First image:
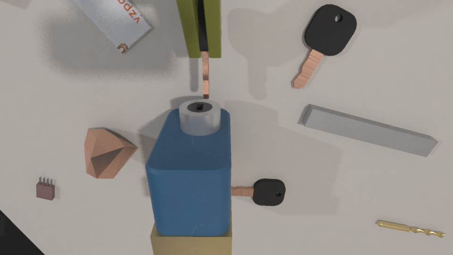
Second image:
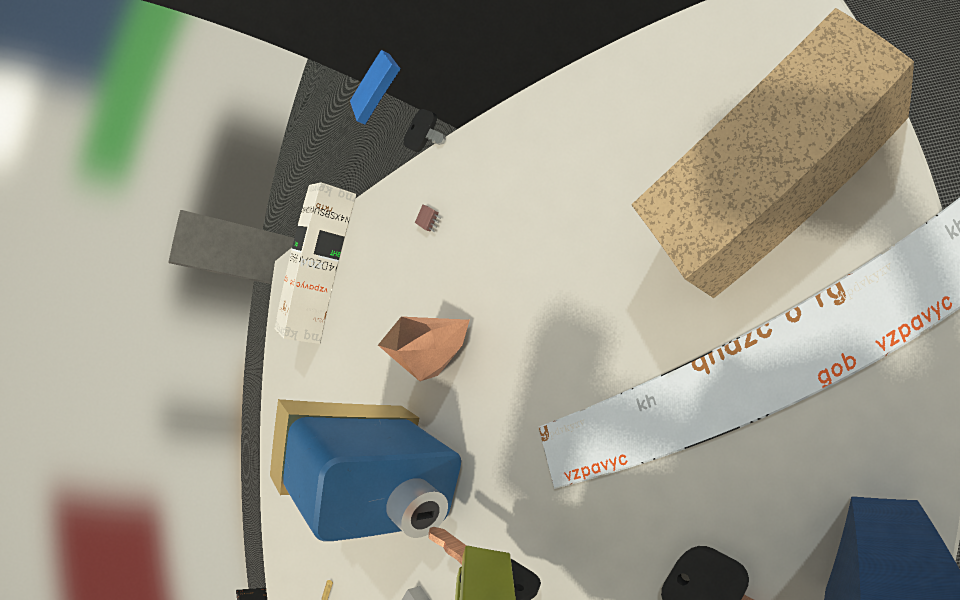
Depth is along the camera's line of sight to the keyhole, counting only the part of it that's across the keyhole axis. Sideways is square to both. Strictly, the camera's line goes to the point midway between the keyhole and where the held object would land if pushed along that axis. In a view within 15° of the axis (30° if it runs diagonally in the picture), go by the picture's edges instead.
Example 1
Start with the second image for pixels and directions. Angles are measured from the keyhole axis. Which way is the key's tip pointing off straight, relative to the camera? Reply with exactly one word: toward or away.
toward

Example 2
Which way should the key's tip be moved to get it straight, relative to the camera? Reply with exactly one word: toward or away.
away

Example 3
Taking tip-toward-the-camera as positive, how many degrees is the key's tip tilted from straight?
4 degrees

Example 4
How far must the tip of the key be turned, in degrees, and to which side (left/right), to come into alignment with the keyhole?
3 degrees, right

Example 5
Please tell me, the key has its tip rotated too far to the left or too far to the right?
Too far to the left.

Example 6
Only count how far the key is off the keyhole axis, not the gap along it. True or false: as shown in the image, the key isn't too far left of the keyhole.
False

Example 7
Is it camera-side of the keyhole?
No.

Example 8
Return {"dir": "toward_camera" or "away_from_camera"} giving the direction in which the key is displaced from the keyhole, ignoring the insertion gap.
{"dir": "away_from_camera"}

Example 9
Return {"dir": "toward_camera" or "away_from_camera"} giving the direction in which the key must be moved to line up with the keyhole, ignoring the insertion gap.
{"dir": "toward_camera"}
